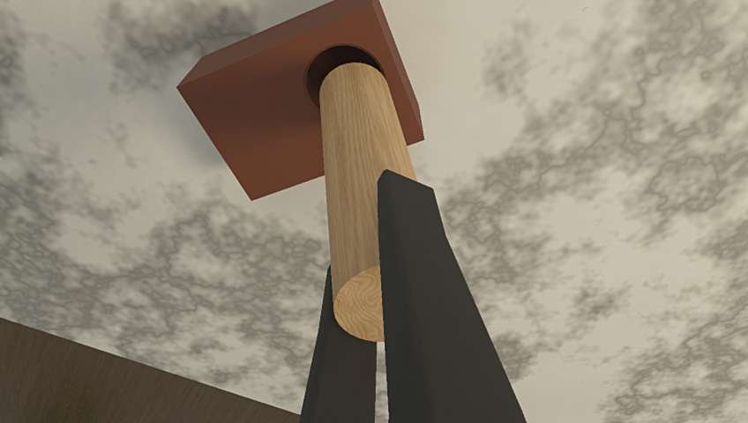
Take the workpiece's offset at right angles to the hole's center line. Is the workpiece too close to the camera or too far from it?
Too far
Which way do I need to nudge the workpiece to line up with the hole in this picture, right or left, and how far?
Left, 4.7 mm
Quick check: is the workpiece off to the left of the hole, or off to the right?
It's off to the right.
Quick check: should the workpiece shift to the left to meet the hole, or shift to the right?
It should shift to the left.
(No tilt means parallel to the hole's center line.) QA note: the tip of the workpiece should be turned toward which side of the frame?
Right
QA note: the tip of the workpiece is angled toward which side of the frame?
Left
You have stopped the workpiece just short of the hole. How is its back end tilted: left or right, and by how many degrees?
Right, 7.2°
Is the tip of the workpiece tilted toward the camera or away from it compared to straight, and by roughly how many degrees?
Toward the camera, 2.9°
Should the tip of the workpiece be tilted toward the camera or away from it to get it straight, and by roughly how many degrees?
Away from the camera, 2.9°
